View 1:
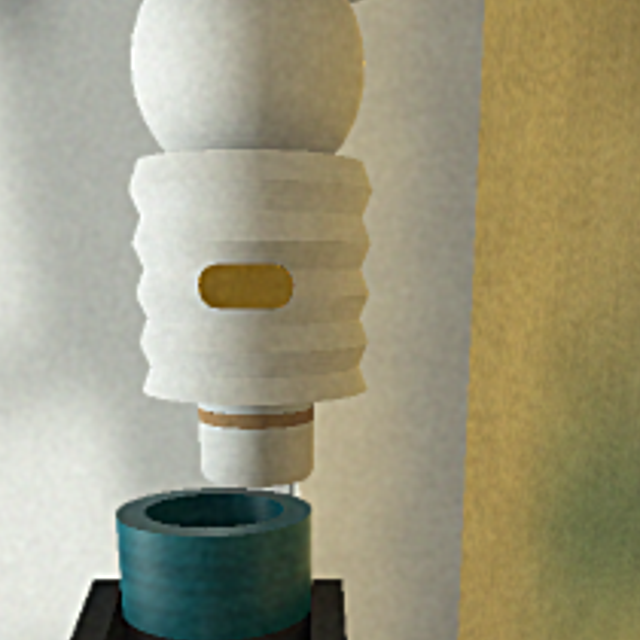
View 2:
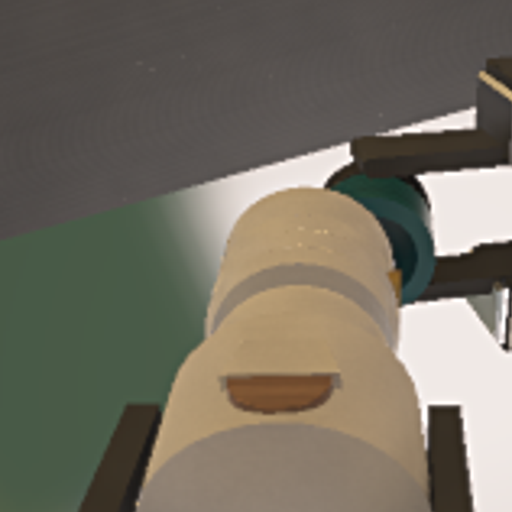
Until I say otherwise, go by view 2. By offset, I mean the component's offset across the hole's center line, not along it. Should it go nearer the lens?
No
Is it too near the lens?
Yes
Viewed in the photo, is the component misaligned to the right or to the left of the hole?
Left
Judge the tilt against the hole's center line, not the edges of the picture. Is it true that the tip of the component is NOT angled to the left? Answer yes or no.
no
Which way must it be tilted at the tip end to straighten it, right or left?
right
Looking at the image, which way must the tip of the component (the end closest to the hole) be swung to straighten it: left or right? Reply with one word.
right
